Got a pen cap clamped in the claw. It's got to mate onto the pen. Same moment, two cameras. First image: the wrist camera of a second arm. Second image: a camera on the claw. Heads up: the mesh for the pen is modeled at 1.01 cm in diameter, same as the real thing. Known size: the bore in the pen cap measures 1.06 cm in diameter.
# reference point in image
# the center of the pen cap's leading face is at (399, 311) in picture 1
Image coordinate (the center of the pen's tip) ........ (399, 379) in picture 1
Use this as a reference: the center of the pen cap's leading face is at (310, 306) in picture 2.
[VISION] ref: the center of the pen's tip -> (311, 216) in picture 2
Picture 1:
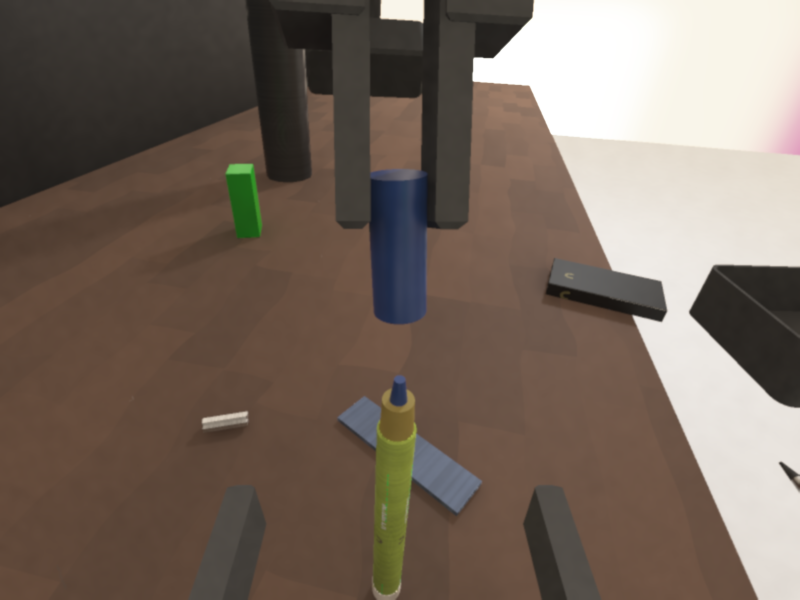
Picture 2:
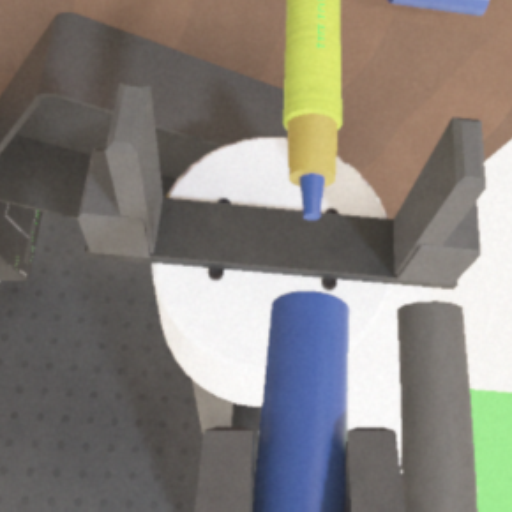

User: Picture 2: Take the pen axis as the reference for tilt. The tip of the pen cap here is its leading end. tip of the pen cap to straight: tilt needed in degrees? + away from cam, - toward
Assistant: -8°

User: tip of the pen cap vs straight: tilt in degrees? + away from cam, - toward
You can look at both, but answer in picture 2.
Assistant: +8°

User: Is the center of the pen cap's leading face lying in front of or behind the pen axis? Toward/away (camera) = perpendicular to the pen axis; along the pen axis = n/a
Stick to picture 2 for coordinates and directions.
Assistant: in front

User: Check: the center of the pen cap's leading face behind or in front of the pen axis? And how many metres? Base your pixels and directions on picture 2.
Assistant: in front, 0.0054 m
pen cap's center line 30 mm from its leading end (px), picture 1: (397, 192)
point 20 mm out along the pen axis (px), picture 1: (403, 319)
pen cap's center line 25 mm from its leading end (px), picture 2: (301, 469)
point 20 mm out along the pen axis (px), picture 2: (311, 326)
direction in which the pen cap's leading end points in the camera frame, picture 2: [0.06, -0.77, 0.64]
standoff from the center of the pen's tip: 0.0182 m
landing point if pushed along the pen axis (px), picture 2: (311, 205)
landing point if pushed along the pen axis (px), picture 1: (396, 365)

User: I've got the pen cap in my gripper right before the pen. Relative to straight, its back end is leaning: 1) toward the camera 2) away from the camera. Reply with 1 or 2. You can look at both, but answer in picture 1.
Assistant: 2

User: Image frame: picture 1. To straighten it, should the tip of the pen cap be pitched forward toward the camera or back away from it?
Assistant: The tip should be pitched back away from the camera.
